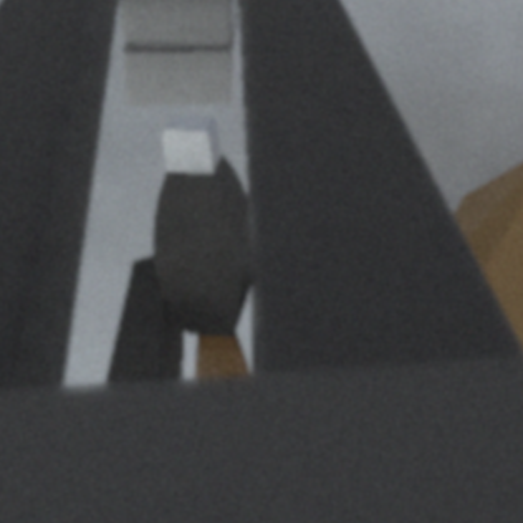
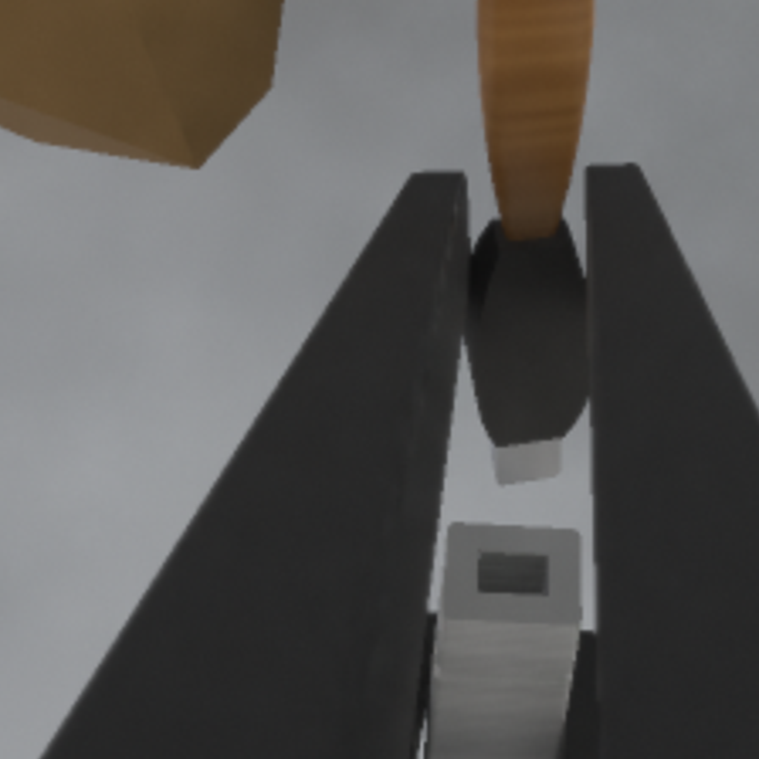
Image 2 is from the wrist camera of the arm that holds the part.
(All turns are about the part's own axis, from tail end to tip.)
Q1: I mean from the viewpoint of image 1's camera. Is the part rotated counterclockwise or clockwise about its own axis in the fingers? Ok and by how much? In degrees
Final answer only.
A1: clockwise, 11°
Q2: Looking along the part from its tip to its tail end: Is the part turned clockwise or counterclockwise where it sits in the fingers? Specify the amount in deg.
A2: clockwise, 11°
